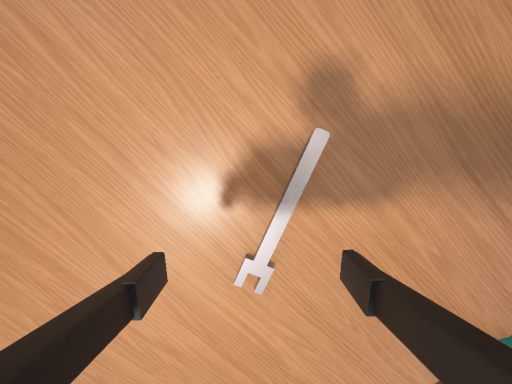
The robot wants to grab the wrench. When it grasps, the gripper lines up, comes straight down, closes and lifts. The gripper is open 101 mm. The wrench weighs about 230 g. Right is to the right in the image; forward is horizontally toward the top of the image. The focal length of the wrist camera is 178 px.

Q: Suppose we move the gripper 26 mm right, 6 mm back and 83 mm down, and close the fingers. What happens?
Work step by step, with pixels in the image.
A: Open fingertips: [230, 223] and [327, 222]
Their height above the table: 5 mm
Way in: clear.
The fingers overlap it by 4 mm from their tips.
Width at the pads: 23 mm
Once gripped, the pads press on it head-on.
Weight: about 230 g
Center of mass: [278, 222], 1 mm horizontally from the middle of where it's gripped
The pads can hold that.
Answer: It's held firmly, and lifts cleanly.

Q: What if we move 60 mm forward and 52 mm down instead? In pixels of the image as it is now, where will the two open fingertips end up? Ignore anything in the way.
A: [190, 159] and [316, 158]

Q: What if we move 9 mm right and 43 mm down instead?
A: [203, 234] and [326, 233]

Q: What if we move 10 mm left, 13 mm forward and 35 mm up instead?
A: [90, 295] and [362, 290]

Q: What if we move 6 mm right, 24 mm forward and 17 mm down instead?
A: [185, 217] and [341, 216]

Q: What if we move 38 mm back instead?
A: [172, 321] and [334, 318]

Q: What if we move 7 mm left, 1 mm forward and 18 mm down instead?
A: [169, 248] and [318, 246]

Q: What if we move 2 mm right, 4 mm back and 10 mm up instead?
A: [162, 284] and [352, 281]

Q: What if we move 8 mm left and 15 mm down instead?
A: [164, 253] and [318, 251]
